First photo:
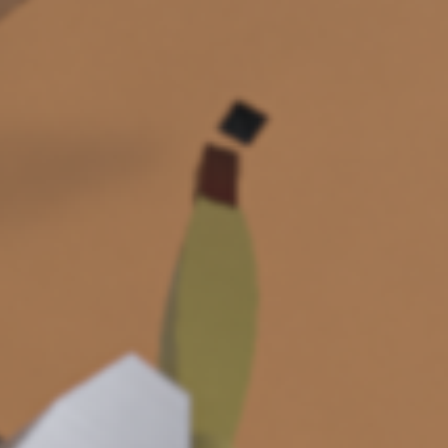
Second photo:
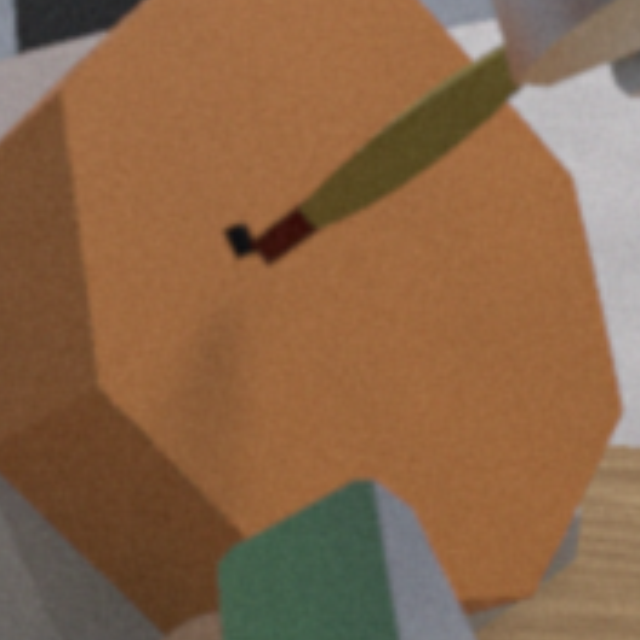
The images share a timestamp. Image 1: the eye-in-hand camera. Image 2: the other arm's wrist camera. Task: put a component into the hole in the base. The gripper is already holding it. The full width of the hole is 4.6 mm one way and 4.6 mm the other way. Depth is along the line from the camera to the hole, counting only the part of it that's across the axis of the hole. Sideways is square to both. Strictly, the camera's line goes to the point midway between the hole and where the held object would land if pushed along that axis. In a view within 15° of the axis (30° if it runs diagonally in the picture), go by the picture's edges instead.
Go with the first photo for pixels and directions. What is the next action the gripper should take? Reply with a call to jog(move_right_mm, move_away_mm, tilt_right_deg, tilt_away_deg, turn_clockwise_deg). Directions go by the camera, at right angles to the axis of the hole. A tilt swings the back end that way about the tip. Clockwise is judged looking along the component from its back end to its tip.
jog(3.0, -1.4, 3, 5, 15)
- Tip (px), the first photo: x=217, y=162
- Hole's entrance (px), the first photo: x=242, y=123
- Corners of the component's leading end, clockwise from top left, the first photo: x=205, y=140, x=241, y=150, x=230, y=184, x=194, y=174
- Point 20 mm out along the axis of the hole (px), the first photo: x=251, y=218
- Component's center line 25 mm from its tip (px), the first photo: x=211, y=272
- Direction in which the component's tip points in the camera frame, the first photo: [0.05, -0.57, 0.82]
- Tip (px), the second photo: x=267, y=248
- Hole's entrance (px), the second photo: x=240, y=240
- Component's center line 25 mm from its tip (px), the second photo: x=374, y=169
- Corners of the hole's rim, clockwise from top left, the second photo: x=220, y=229, x=245, y=220, x=260, y=251, x=236, y=261
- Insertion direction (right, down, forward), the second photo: [-0.50, 0.31, 0.81]
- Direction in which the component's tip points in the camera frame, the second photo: [-0.40, 0.32, 0.86]
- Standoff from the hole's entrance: 6 mm
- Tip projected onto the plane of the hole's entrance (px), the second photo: x=241, y=263
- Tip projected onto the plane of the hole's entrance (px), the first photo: x=216, y=137
